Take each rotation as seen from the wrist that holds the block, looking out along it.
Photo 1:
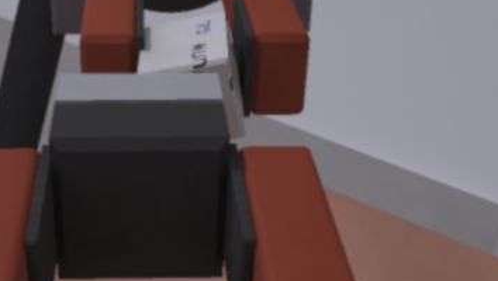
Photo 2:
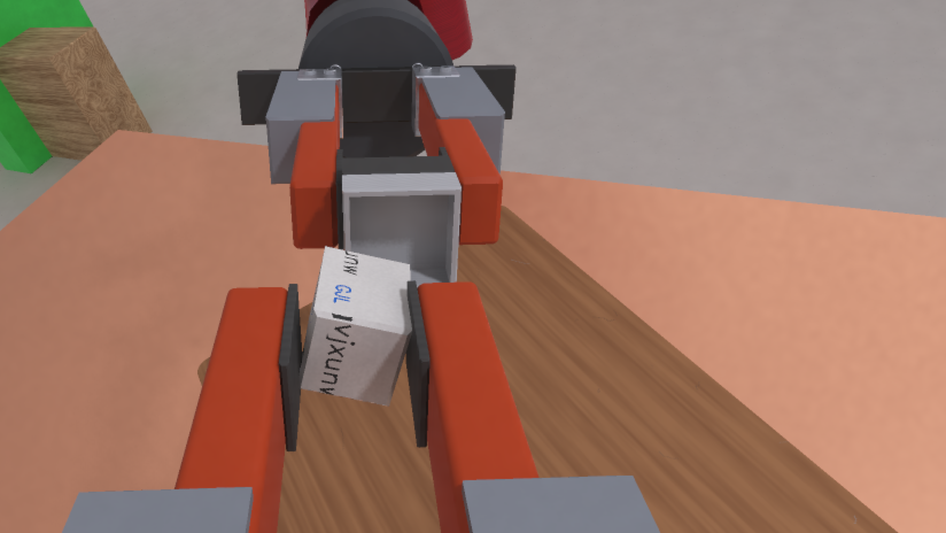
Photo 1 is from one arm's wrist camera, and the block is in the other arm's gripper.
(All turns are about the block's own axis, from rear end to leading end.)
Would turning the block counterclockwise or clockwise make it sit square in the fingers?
counterclockwise
